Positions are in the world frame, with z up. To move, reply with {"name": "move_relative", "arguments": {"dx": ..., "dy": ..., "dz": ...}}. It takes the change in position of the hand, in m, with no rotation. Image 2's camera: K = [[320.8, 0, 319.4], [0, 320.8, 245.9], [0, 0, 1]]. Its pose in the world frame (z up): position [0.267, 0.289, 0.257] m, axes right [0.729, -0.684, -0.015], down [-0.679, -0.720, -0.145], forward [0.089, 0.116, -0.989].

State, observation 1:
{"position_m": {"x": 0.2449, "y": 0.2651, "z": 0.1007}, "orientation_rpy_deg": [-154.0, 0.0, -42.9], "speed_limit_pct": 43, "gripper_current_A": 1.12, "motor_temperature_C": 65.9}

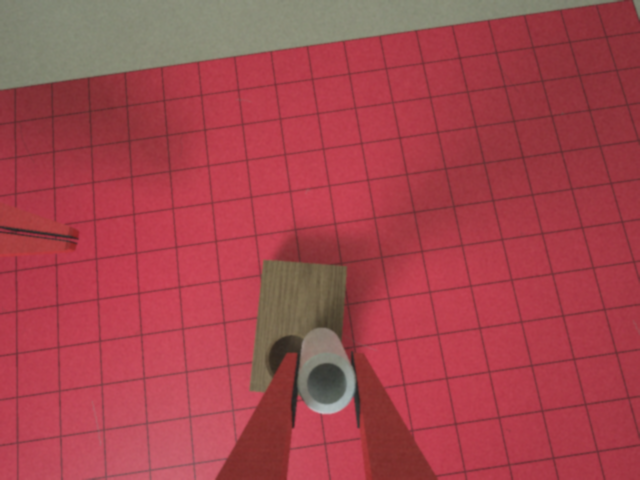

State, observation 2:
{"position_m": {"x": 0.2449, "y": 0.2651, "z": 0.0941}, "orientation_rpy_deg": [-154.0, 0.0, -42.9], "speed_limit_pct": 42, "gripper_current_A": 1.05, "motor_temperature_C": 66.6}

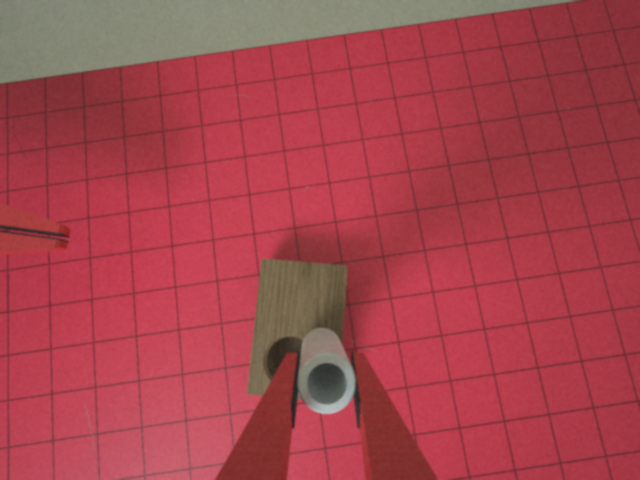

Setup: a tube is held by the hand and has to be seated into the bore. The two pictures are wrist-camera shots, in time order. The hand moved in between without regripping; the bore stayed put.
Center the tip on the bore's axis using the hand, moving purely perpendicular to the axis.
{"name": "move_relative", "arguments": {"dx": -0.0203, "dy": 0.0075, "dz": 0.0000}}
